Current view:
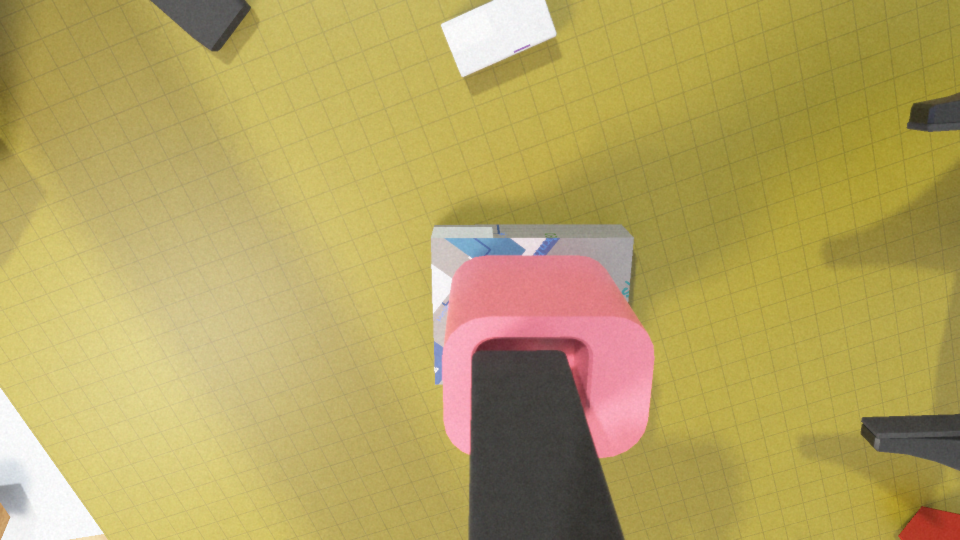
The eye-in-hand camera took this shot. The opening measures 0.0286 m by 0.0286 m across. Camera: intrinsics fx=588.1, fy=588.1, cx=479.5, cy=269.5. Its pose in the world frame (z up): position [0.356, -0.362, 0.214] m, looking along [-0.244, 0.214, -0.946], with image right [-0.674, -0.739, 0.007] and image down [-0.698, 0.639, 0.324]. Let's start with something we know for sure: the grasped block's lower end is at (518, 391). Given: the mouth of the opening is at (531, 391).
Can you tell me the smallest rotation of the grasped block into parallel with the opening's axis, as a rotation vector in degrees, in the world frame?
[0, 0, 0]

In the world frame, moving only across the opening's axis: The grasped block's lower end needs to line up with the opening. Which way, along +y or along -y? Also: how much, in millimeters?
2.3 mm -y

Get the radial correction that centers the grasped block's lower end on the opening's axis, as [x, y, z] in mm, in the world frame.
[-2.3, -2.3, 0.0]

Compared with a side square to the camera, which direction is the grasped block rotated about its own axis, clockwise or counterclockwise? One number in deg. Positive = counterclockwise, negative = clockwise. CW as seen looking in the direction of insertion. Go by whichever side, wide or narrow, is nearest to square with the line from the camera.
-8

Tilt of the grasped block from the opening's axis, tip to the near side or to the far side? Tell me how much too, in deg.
0 degrees

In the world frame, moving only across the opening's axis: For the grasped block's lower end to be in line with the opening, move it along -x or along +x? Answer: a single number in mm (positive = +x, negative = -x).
-2.3

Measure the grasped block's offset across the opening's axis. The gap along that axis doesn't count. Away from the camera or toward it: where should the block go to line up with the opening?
Away from it

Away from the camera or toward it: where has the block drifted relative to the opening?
Toward it

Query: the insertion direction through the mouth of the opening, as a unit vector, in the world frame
[0.00, 0.00, -1.00]

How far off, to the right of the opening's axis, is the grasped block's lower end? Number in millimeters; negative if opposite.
-3.2

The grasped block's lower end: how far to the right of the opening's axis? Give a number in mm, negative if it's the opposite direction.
-3.2

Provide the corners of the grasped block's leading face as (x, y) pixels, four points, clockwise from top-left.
(474, 351), (564, 351), (560, 428), (474, 429)

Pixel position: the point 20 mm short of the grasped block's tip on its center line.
(524, 438)

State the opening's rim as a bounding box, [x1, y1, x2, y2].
[474, 339, 590, 439]

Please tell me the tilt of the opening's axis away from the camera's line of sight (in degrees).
31

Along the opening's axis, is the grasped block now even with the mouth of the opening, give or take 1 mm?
yes

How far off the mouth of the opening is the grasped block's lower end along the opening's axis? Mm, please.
0.2 mm

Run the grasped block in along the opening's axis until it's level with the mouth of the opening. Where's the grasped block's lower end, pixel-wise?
(518, 390)

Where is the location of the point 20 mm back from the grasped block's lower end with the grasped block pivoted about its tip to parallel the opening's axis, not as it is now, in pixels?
(524, 438)

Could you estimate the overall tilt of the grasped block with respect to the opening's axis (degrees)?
0
